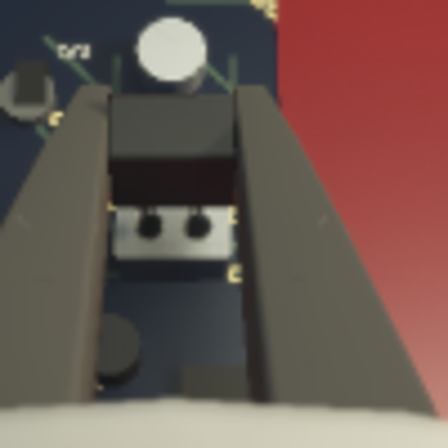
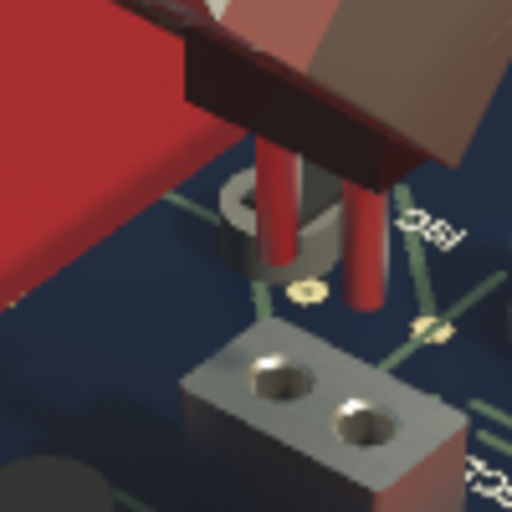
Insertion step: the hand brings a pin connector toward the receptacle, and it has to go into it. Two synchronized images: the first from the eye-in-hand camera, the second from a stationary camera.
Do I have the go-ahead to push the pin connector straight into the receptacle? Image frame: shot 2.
Yes. It's lined up and straight, so guide it straight in.
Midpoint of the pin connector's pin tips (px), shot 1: (172, 206)
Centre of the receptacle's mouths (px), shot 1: (172, 225)
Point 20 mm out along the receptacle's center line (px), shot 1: (172, 163)
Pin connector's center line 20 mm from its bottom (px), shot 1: (172, 138)
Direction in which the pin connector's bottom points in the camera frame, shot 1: [0.03, 0.38, 0.93]
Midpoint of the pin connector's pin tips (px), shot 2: (319, 274)
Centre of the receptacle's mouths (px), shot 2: (322, 401)
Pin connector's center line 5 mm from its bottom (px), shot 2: (321, 188)
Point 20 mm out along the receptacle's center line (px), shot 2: (329, 56)
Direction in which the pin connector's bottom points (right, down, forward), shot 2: [0.05, 0.86, 0.52]
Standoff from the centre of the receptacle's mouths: 7.7 mm
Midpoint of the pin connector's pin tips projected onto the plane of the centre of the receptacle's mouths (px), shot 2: (317, 404)
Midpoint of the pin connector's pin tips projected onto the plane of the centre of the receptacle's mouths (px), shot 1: (172, 228)
